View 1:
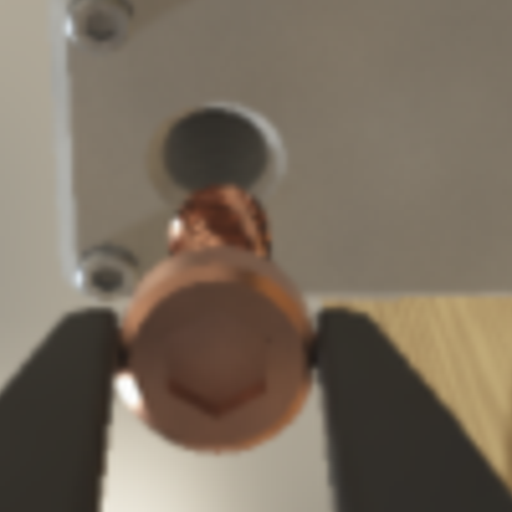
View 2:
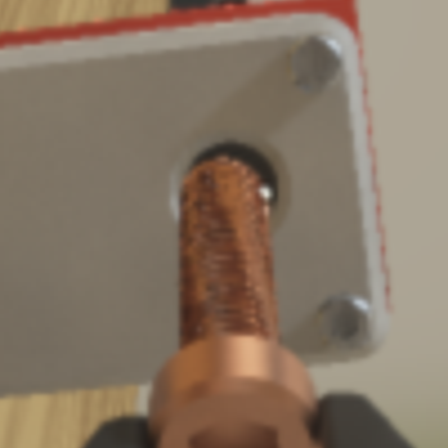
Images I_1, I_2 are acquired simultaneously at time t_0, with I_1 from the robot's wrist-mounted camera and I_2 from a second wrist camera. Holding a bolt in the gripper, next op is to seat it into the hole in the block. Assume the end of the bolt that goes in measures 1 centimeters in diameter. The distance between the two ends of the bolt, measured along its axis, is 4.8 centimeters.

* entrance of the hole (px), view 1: (215,162)
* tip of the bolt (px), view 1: (220,230)
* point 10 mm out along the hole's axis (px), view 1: (215,213)
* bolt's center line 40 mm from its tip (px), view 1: (217,336)
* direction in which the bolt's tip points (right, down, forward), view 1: [0.01, -0.02, 1.00]
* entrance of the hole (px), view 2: (230,190)
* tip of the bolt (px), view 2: (222,196)
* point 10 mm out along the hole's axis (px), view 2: (228,200)
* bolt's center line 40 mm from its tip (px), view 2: (232,400)
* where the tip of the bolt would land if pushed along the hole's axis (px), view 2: (225,184)
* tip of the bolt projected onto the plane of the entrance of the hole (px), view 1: (220,168)
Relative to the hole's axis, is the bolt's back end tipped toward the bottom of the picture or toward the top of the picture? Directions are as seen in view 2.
down
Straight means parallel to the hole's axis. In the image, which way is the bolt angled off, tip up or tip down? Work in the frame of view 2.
Tip up
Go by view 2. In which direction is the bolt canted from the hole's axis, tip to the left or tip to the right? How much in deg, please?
left, 3°
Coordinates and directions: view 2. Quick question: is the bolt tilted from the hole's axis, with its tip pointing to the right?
no
